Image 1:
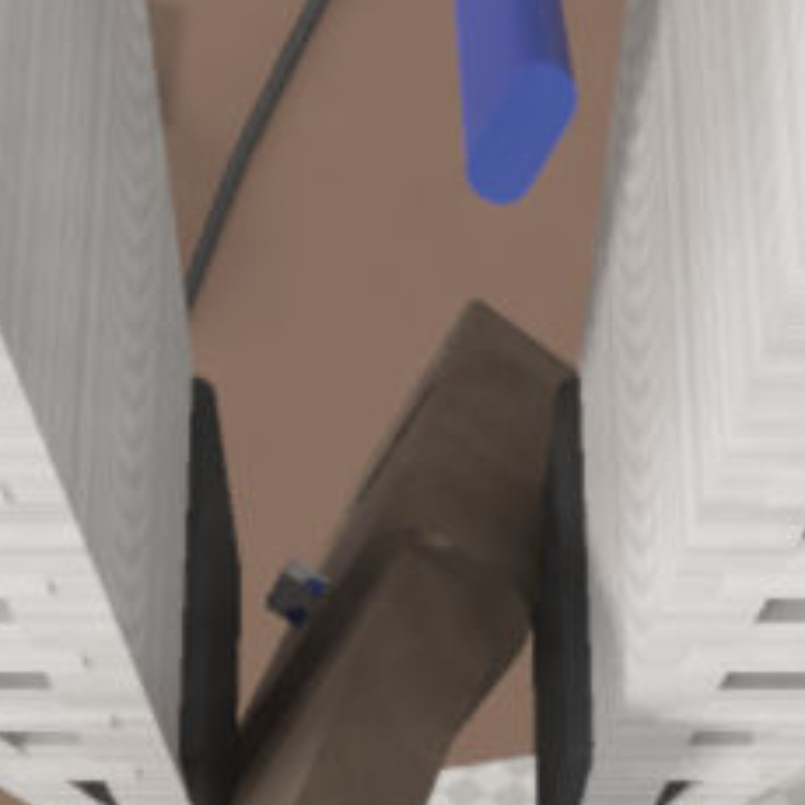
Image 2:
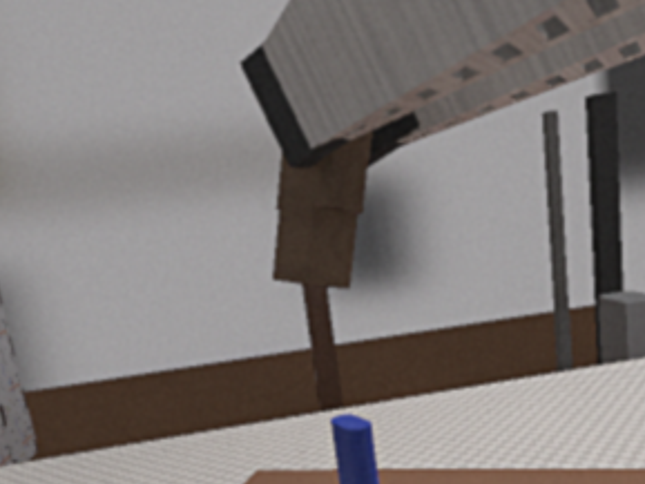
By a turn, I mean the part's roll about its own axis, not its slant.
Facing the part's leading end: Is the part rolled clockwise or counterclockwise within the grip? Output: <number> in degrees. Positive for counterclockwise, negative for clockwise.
31

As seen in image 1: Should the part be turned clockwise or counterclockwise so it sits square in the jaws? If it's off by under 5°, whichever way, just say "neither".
Counterclockwise
